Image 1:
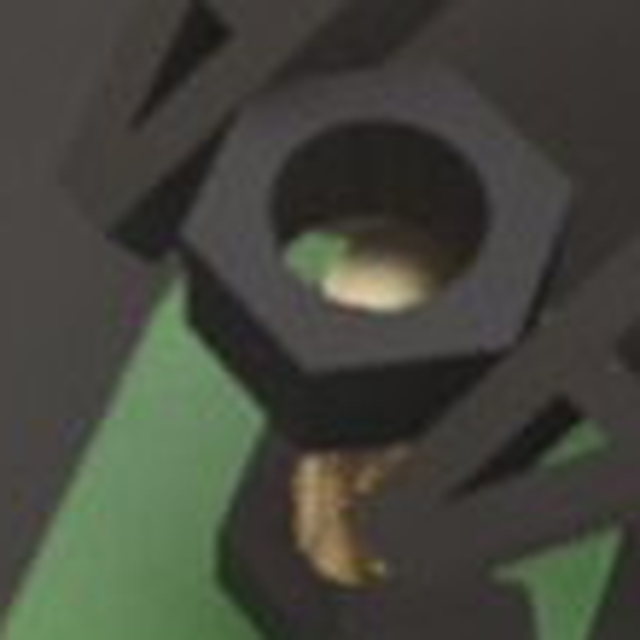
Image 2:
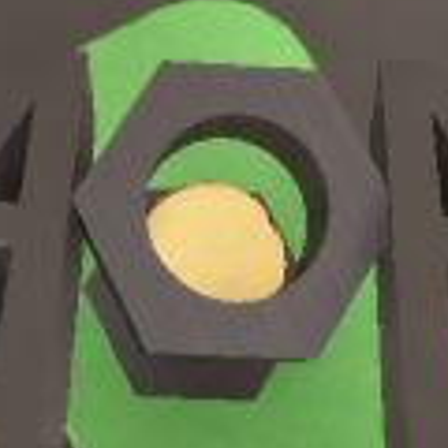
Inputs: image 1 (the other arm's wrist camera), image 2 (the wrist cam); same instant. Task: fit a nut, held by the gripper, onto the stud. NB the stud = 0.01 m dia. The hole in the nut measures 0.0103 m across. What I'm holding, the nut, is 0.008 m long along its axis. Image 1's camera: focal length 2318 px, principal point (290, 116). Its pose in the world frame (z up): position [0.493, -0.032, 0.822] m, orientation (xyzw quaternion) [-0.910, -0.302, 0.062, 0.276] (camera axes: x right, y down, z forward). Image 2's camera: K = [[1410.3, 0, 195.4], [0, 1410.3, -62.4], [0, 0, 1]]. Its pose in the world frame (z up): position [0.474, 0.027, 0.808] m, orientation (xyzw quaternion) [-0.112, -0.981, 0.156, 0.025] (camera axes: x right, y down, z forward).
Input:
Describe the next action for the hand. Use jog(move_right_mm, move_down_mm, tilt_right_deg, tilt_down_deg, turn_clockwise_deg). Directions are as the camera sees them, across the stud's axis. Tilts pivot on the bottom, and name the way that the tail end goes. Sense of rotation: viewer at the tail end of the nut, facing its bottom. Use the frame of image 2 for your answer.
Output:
jog(-1.0, 2.2, -4, -1, 0)
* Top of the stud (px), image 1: (416, 299)
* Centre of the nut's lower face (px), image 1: (370, 305)
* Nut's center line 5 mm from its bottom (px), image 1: (375, 250)
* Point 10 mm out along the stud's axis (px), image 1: (437, 197)
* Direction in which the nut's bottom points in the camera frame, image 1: [-0.02, 0.59, 0.81]
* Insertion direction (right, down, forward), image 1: [-0.05, 0.54, 0.84]
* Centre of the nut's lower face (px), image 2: (222, 222)
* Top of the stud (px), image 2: (206, 261)
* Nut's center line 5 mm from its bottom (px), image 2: (231, 213)
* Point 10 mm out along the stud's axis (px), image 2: (211, 243)
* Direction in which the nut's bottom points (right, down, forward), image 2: [-0.08, 0.30, 0.95]
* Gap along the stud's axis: 0.7 mm
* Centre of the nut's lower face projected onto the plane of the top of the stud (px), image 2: (222, 223)
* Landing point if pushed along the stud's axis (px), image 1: (369, 312)
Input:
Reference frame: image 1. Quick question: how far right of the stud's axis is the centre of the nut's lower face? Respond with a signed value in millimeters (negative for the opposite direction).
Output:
-2.1
